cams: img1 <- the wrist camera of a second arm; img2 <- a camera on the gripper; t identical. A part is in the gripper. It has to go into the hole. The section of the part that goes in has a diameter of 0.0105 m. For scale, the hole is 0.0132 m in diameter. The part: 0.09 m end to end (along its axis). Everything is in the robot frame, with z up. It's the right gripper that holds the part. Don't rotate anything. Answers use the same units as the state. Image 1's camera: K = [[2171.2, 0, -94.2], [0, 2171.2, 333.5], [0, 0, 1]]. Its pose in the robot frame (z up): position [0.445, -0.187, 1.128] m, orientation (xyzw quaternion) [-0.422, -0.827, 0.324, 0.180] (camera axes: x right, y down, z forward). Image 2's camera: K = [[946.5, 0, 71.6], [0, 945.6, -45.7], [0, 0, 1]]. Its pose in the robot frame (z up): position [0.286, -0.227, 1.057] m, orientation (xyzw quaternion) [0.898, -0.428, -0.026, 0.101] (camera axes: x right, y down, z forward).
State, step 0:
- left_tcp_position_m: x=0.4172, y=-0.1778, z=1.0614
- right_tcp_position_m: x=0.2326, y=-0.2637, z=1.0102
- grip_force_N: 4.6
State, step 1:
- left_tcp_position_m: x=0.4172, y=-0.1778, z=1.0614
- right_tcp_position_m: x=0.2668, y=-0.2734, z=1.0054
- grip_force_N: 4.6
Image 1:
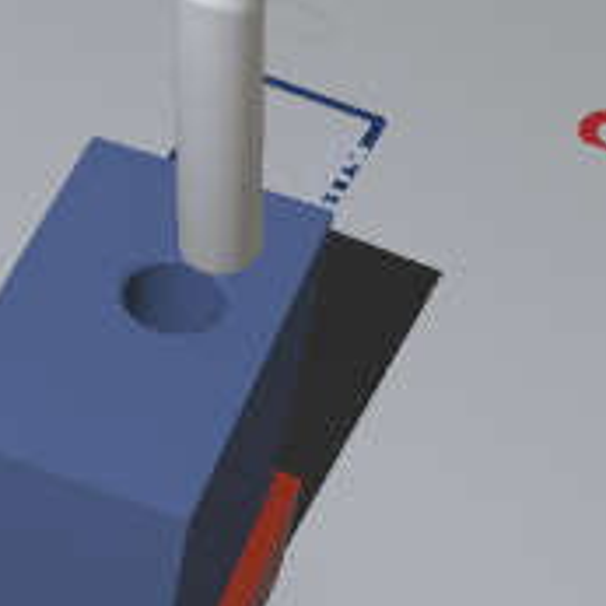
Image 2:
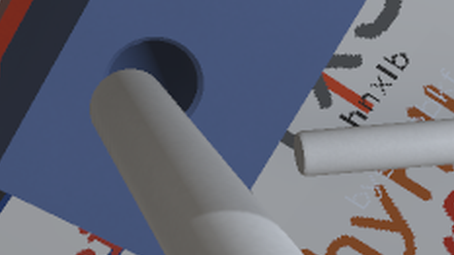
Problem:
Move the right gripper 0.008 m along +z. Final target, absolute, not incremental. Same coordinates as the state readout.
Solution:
x=0.2668, y=-0.2734, z=1.0134

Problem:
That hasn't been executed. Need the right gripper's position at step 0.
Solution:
x=0.2326, y=-0.2637, z=1.0102

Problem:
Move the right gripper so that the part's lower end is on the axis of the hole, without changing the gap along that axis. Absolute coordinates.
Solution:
x=0.2694, y=-0.2774, z=1.0054
